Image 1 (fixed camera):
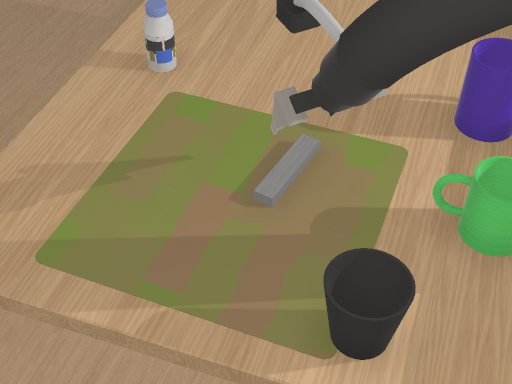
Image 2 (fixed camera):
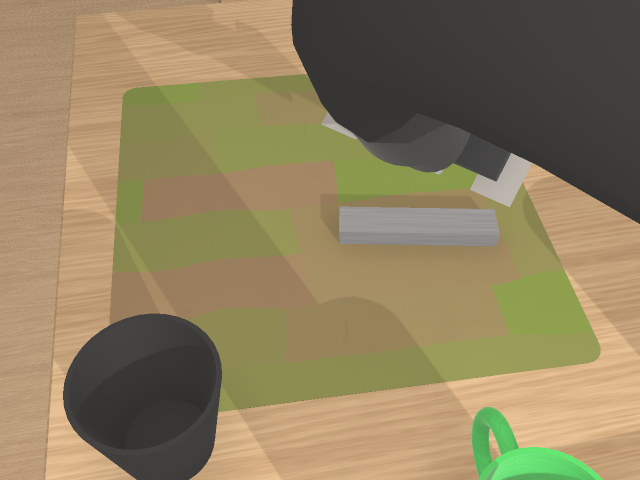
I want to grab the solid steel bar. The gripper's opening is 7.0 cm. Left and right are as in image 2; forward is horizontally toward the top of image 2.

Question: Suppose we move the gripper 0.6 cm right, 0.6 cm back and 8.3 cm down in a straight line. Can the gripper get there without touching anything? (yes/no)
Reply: no
